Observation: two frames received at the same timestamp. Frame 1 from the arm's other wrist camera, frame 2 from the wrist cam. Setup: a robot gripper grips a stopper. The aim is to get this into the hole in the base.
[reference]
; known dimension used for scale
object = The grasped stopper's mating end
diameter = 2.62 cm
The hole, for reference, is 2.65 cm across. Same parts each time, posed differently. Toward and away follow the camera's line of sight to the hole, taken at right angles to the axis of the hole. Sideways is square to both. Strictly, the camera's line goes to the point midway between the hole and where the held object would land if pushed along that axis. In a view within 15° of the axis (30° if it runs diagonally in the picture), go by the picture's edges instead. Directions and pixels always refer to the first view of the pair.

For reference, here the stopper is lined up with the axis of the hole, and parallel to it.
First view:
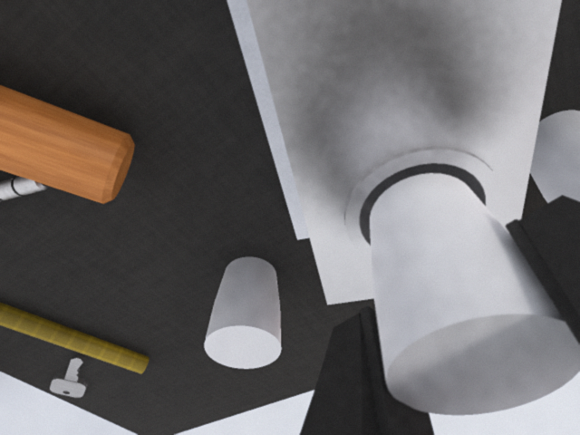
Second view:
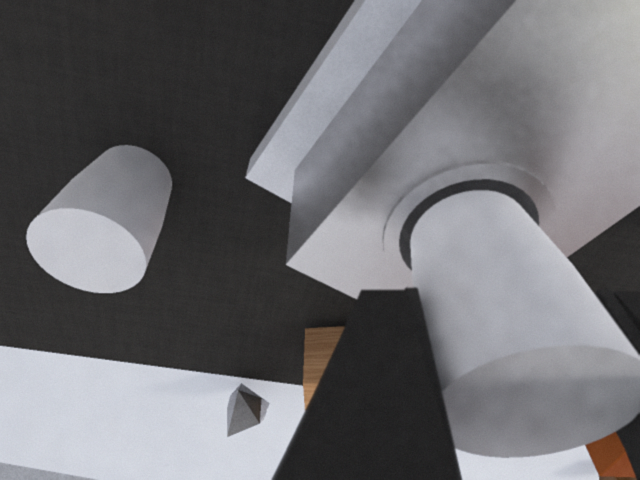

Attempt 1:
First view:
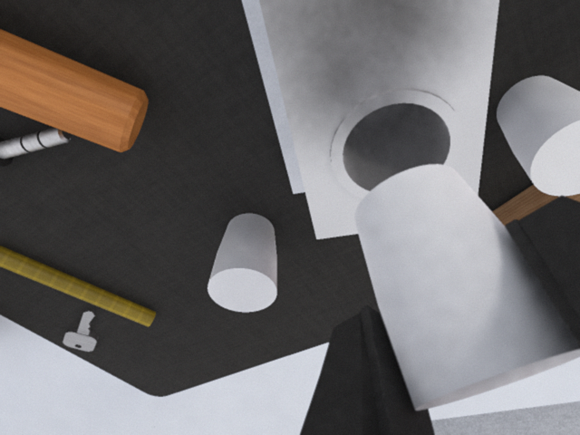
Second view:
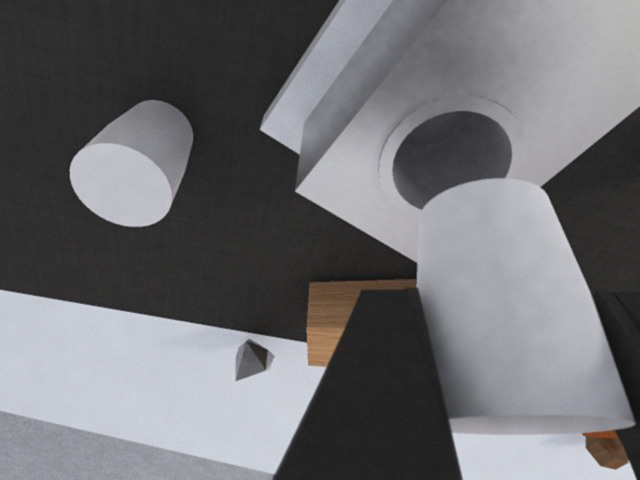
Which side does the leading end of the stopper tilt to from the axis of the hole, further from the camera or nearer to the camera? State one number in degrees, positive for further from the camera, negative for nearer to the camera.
-20
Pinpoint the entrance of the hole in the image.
(395, 152)

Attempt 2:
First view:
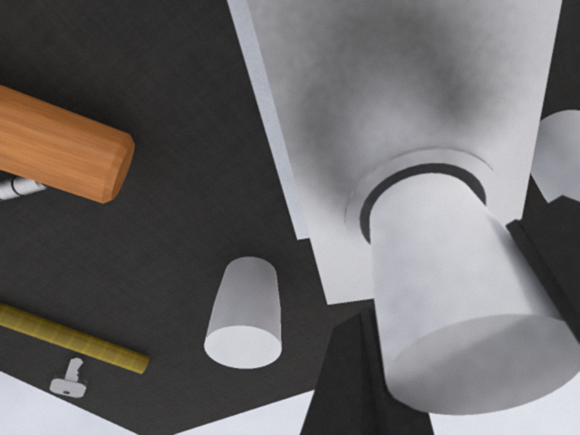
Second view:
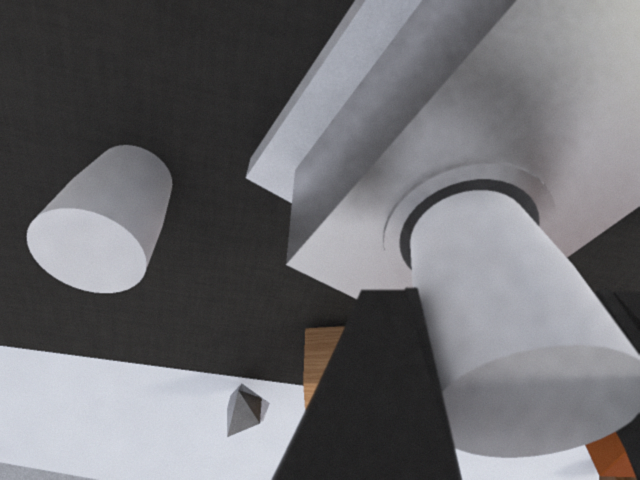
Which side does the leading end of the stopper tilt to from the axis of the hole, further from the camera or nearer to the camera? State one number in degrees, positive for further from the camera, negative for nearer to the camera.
0
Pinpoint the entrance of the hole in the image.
(421, 215)
